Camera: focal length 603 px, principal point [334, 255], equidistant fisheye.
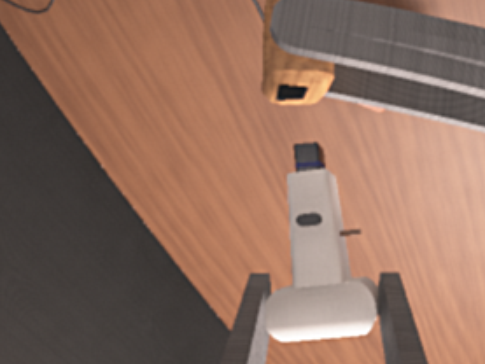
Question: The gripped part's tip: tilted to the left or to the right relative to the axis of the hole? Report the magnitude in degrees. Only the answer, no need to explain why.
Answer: Left, 6°

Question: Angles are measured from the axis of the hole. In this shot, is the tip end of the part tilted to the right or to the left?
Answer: It's tilted to the left.

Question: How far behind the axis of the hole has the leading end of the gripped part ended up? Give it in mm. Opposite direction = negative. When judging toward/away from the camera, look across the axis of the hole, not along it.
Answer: 1

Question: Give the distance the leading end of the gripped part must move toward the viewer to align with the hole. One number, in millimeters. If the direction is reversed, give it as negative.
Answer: 1

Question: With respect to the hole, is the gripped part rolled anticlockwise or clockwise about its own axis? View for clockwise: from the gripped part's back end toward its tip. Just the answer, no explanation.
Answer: Anticlockwise

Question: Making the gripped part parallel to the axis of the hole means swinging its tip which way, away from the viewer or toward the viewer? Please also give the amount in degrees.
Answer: Away, 1°

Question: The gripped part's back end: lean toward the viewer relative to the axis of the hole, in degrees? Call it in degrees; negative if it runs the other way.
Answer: -1

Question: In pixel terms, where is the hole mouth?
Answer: [291, 93]

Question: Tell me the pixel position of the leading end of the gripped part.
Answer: [309, 146]

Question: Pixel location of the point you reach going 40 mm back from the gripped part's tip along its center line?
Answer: [326, 301]

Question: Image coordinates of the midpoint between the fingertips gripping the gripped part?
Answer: [324, 290]

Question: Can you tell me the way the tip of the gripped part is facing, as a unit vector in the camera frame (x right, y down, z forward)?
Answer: [-0.11, -0.99, -0.01]

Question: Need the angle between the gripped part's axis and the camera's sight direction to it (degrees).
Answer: 80°

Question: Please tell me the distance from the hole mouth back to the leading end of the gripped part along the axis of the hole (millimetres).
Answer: 14 mm

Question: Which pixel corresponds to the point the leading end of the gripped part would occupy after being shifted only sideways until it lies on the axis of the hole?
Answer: [291, 146]

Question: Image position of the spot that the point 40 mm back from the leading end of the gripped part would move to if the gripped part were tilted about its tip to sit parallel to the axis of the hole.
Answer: [310, 302]

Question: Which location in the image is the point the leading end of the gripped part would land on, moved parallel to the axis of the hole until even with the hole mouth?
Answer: [309, 93]
